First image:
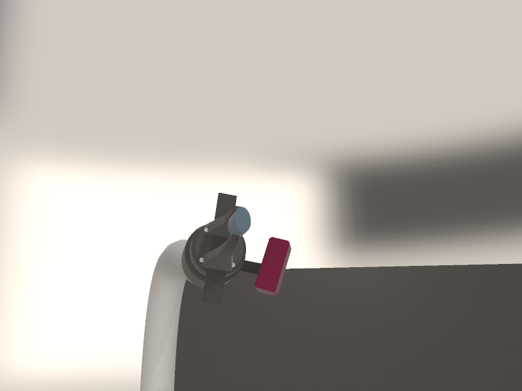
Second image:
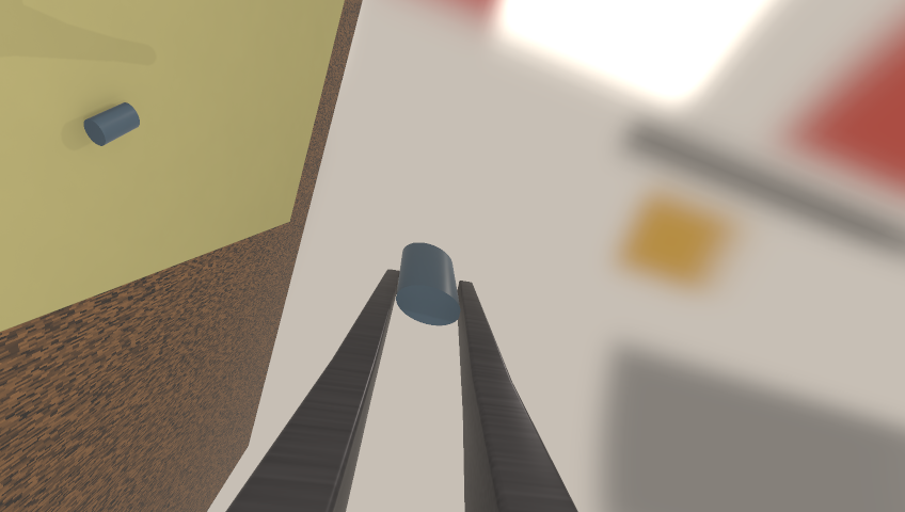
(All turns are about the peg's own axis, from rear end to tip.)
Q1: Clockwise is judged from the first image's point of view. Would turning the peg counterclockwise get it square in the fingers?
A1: no
